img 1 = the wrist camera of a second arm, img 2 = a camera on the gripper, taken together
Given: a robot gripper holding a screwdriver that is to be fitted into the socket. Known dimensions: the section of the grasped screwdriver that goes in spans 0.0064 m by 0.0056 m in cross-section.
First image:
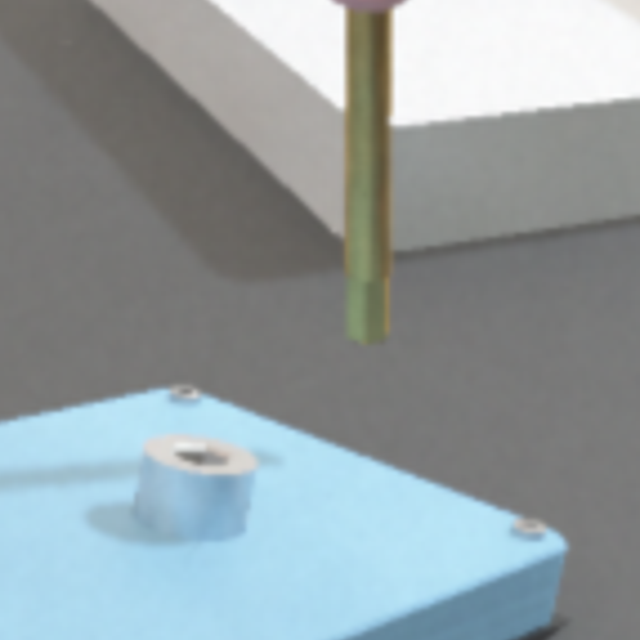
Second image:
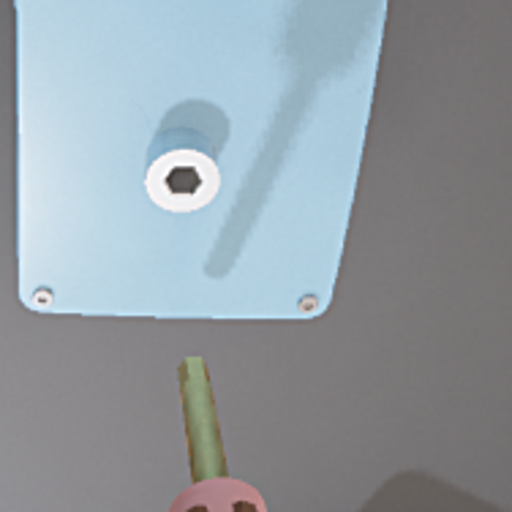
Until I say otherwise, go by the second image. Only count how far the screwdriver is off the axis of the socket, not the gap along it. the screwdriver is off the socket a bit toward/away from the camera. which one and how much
away, 41.7 mm

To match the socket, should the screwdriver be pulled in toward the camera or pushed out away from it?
Pulled in

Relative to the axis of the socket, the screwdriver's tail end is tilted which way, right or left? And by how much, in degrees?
3 degrees right

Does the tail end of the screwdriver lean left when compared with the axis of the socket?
No

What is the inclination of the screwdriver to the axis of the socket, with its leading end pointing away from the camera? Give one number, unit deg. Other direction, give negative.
16

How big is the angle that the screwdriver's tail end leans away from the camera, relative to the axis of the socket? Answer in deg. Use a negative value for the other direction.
-16
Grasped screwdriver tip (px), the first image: (368,335)
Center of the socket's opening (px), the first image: (200,454)
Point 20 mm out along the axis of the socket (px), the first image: (227,300)
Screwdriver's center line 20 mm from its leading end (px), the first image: (368,206)
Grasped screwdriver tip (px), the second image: (192,367)
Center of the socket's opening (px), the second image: (182,181)
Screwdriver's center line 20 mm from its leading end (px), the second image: (200,416)
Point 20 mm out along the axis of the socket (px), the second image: (188,244)
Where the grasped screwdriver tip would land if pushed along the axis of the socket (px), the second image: (190,339)
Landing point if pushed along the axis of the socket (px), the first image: (356,395)

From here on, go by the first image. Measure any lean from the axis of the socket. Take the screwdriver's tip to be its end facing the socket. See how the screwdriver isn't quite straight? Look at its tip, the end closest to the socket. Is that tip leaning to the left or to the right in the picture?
Right

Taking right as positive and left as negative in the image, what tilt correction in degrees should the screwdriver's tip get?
-10°

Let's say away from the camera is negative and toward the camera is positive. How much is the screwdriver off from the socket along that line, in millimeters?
-37.3 mm

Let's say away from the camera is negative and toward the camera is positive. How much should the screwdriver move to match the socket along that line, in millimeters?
+37.3 mm
